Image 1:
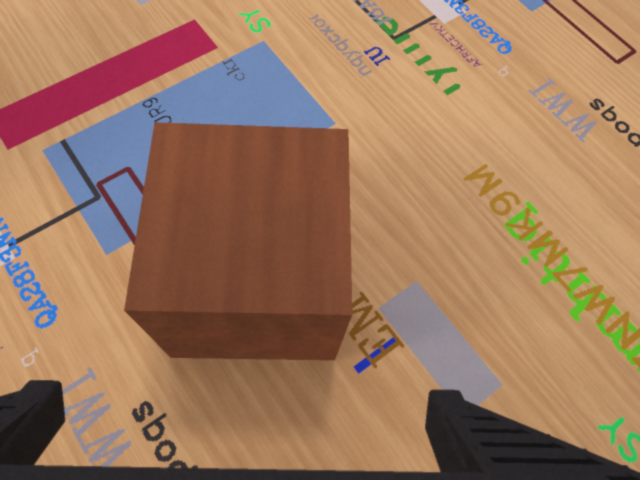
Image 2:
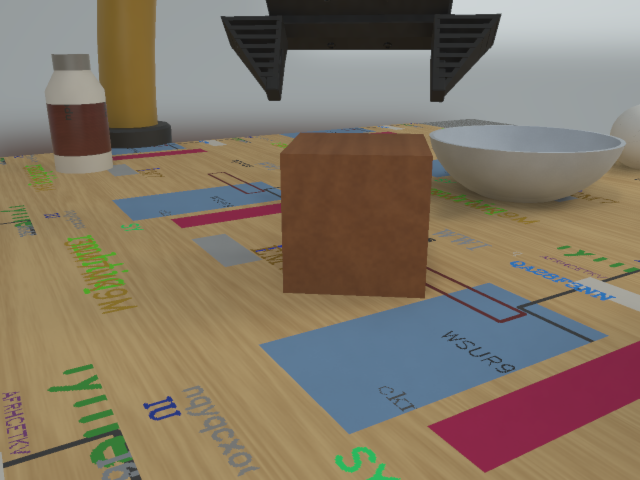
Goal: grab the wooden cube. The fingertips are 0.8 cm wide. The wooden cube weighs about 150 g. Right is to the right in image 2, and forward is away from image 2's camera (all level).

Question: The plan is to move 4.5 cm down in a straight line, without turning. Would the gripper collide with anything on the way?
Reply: No
